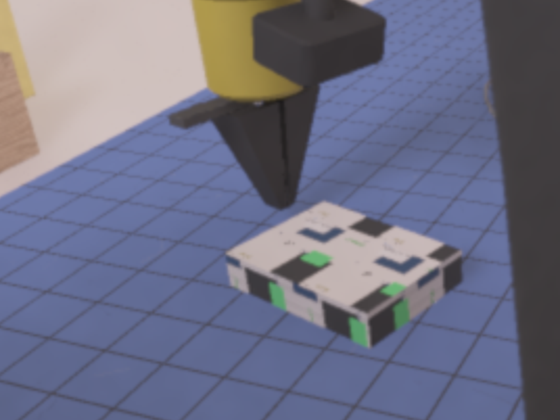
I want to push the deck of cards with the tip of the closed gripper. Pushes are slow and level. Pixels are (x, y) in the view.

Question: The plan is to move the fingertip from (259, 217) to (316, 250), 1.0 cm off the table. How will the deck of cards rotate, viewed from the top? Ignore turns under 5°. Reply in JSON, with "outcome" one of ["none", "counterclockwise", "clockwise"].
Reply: {"outcome": "none"}

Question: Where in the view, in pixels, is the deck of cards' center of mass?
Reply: (345, 267)

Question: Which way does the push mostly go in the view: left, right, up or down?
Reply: right
